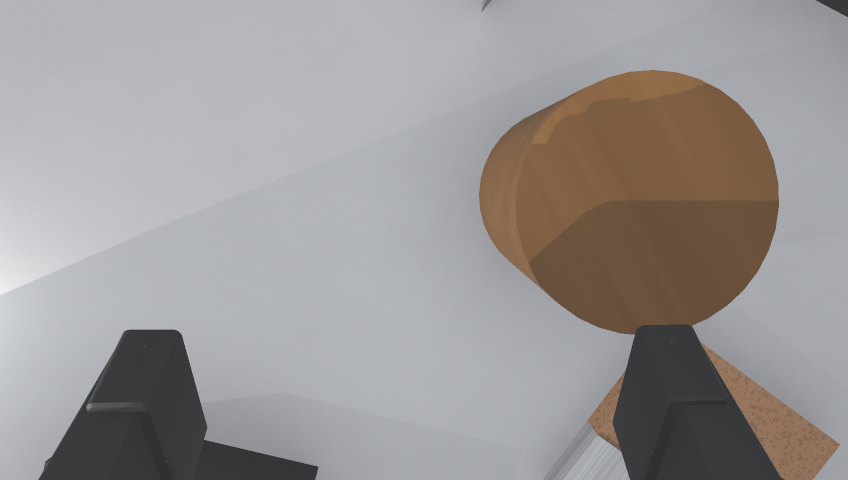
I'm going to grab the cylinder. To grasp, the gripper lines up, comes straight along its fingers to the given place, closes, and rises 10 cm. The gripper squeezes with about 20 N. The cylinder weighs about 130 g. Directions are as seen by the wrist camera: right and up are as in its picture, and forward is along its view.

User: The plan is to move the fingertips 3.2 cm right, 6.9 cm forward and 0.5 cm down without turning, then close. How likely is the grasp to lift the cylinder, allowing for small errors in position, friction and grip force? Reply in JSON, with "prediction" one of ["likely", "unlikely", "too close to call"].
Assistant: {"prediction": "unlikely"}

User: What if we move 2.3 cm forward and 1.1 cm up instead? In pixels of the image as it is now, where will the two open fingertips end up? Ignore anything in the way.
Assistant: (232, 306) and (591, 303)

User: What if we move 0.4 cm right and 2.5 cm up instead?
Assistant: (217, 245) and (643, 242)

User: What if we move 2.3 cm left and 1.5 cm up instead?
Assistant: (71, 296) and (500, 293)
